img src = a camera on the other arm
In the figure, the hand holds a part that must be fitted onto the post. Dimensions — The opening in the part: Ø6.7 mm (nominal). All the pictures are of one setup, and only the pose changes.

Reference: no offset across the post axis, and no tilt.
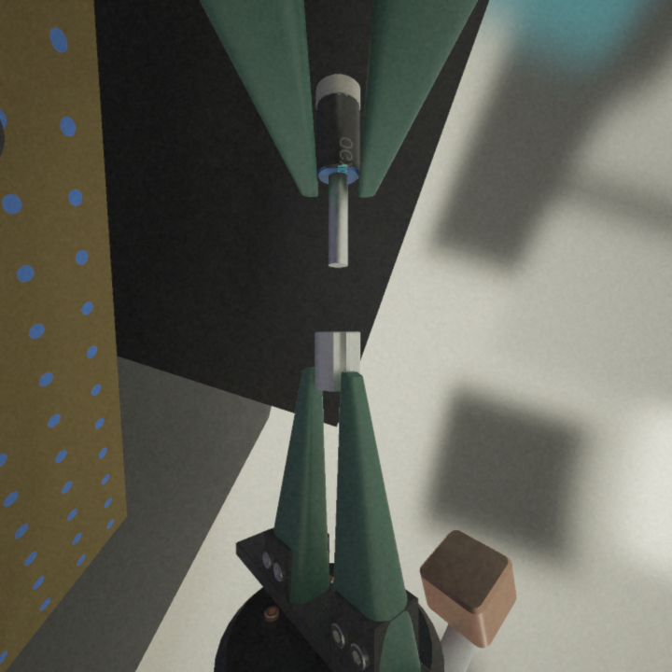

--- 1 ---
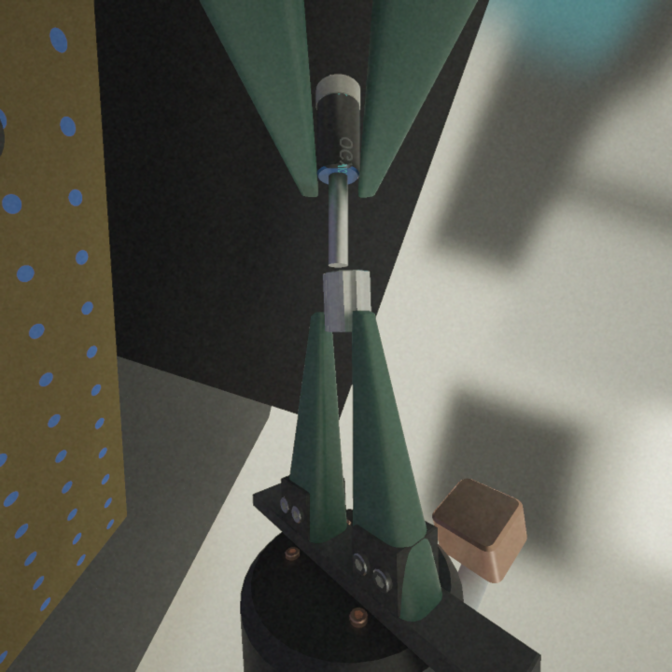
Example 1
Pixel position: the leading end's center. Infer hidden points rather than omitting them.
[346, 272]
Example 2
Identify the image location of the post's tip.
[338, 265]
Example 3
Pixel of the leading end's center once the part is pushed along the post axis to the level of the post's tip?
[346, 263]
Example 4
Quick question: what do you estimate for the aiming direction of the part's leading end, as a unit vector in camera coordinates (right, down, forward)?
[-0.04, -1.00, -0.07]

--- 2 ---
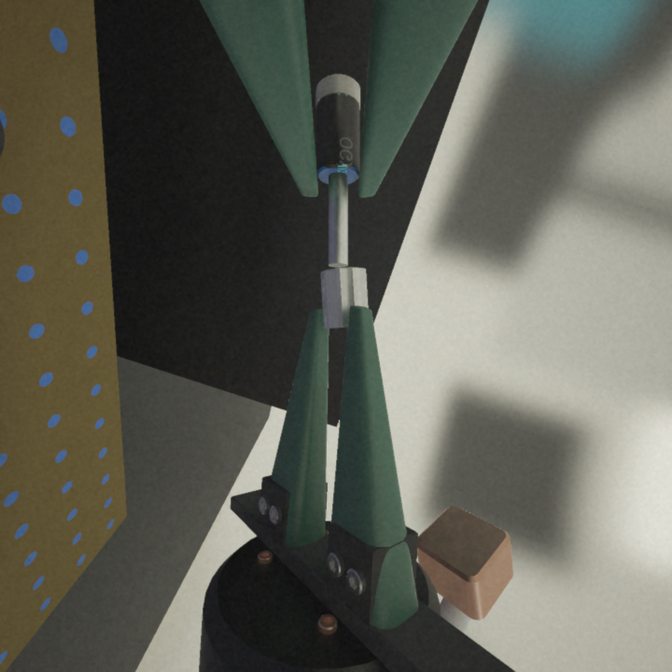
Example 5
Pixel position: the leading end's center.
[343, 270]
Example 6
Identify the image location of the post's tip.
[338, 265]
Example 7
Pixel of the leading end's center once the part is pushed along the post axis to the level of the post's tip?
[343, 265]
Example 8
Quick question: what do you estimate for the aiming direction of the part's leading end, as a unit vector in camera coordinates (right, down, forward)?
[-0.06, -1.00, -0.04]

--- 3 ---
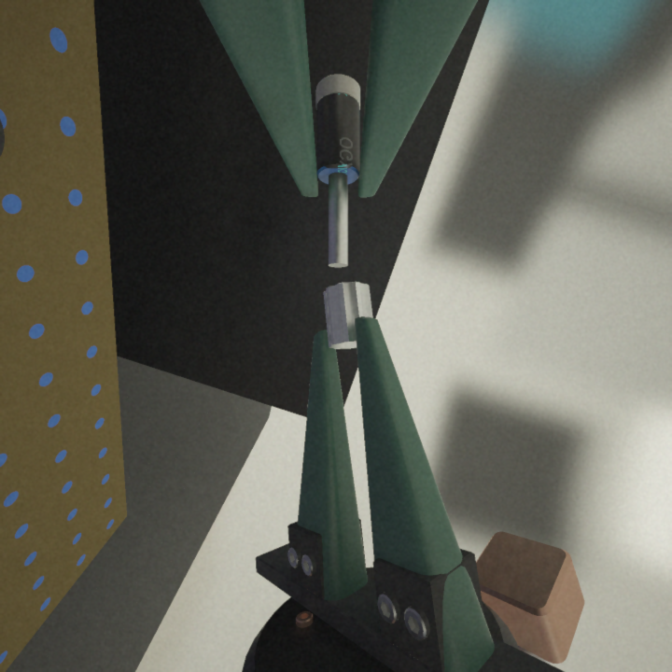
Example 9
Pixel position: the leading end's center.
[346, 289]
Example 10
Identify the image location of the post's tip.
[338, 265]
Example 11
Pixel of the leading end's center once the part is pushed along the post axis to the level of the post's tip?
[346, 264]
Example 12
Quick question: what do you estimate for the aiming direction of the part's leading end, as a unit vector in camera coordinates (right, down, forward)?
[-0.10, -0.98, 0.17]

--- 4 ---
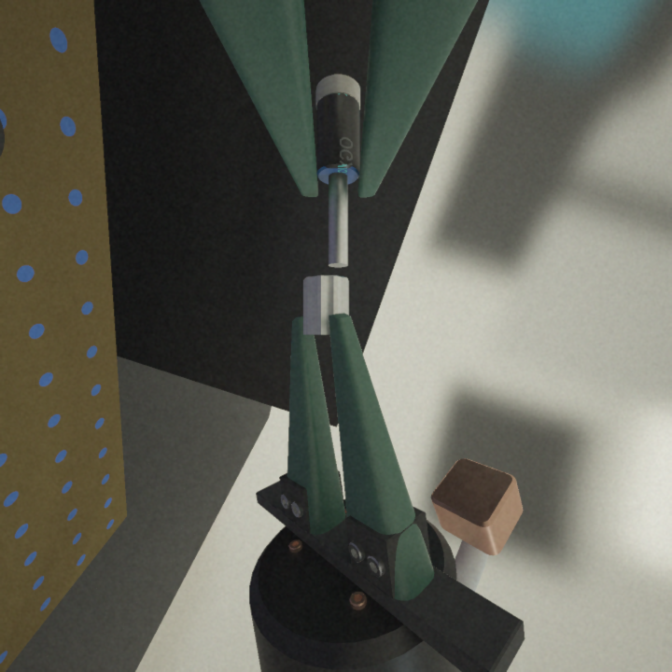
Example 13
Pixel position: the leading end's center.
[326, 278]
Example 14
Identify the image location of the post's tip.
[338, 265]
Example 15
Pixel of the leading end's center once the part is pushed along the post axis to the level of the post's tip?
[326, 265]
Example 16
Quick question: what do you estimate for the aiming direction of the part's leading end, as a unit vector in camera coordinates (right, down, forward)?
[0.00, -1.00, 0.00]

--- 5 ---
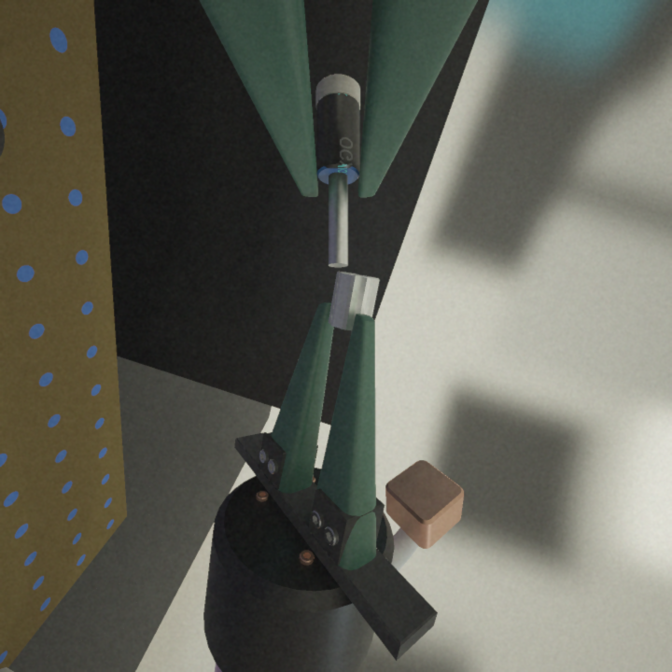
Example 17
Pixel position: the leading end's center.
[358, 274]
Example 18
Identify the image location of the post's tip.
[338, 265]
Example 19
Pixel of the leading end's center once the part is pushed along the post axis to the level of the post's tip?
[358, 268]
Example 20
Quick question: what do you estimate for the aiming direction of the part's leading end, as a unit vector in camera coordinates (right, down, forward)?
[0.18, -0.96, -0.21]

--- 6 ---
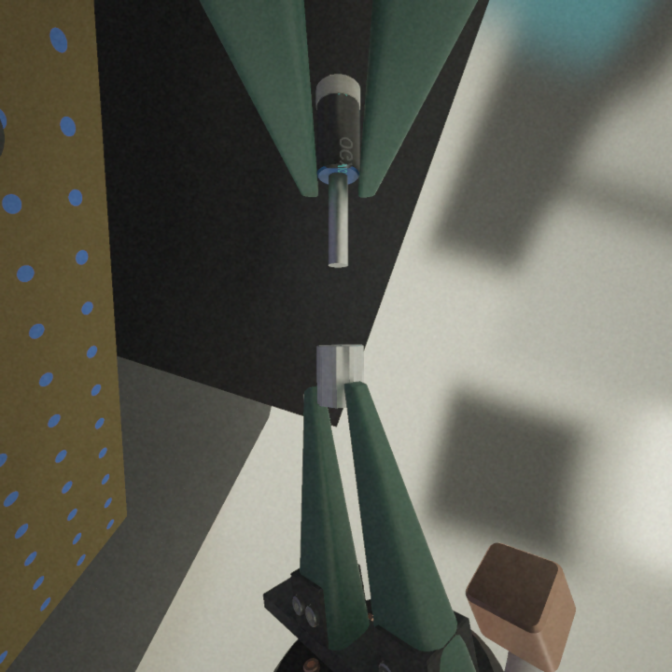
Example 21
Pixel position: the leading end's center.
[340, 345]
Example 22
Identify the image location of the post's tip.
[338, 265]
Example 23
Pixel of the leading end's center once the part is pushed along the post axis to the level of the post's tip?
[340, 262]
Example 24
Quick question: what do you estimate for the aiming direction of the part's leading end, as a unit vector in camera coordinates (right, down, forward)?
[-0.01, -1.00, 0.01]
